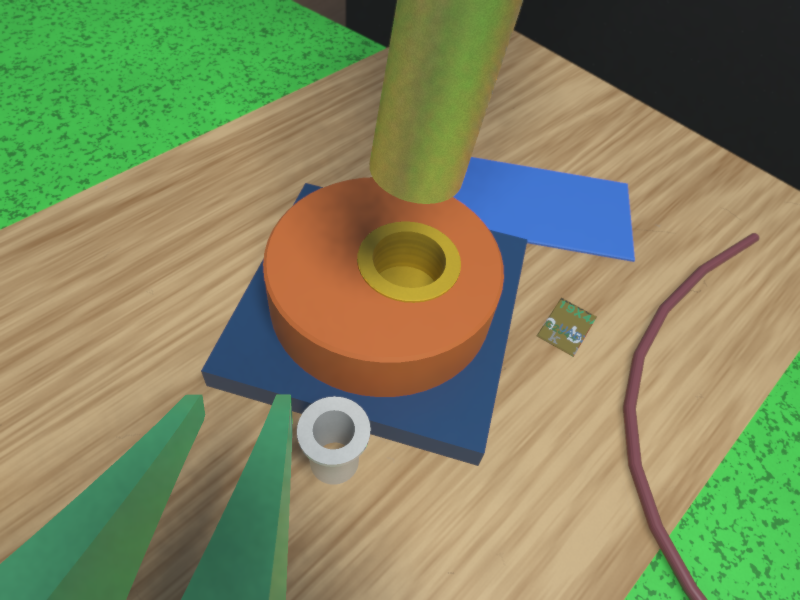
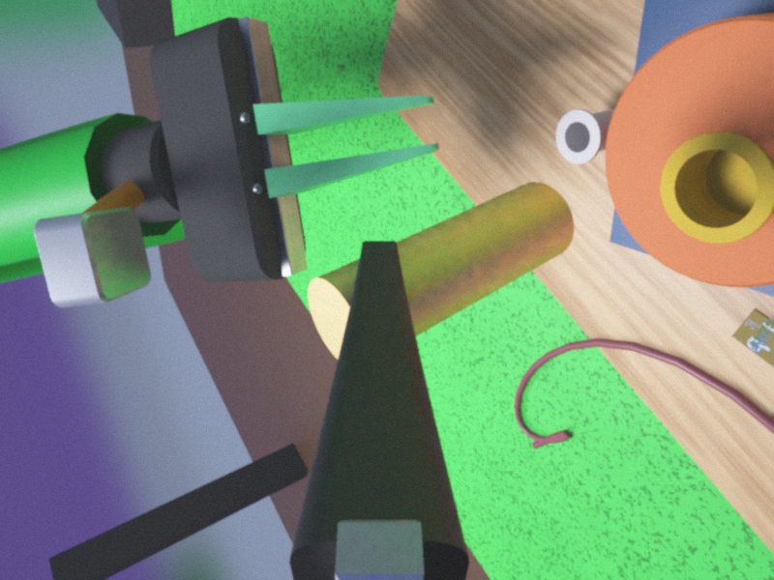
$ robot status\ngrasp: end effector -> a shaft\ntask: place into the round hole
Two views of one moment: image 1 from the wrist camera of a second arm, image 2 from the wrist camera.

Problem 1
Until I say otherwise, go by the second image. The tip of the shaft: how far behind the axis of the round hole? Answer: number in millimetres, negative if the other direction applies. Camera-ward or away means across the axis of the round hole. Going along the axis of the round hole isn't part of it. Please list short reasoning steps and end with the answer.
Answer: The second image: tip at (540, 220), round hole at (713, 189)
The first image: tip at (416, 171), round hole at (409, 258)
Let g be the gap along the axis, d the offset away from the second image's camera, and s the offset downward in the second image
s ≈ -10.3 mm
In the second image it looks 48.3 mm out along the axis: 0.49 g + 0.87 d + 0.04 s = 48.3
In the first image it looks 24.2 mm out along the axis: 0.65 g - 0.7 d + 0.3 s = 24.2
Solving: g = 63.7 mm, d = 20.1 mm
So: 20.1

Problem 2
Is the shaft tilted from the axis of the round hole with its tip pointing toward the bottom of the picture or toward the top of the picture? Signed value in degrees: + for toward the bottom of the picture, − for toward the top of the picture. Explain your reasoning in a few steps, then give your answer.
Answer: Tip at (540, 220)
50 mm back along its center line: (428, 276)
If it were straight, that would be at (420, 260)
The difference has a component of 17.9 px toward the bottom of the picture
At about 3.44 px/mm, that's 17.9 / 3.44 = 5.2 mm
Its back end leans asin(5.2 / 50) = 6° that way, so its tip points toward the top of the picture
So: -6
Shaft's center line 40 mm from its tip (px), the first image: (451, 32)
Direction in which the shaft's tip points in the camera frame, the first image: [-0.18, 0.62, 0.77]
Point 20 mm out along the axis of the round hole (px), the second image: (681, 201)
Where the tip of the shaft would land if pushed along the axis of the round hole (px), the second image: (653, 181)
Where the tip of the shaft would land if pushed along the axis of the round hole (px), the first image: (398, 305)

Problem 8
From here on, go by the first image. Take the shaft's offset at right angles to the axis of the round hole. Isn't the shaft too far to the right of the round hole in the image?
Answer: No

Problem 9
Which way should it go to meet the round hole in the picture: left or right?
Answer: Right

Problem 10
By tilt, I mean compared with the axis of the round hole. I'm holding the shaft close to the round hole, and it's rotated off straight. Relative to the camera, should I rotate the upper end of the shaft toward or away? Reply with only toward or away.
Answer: toward
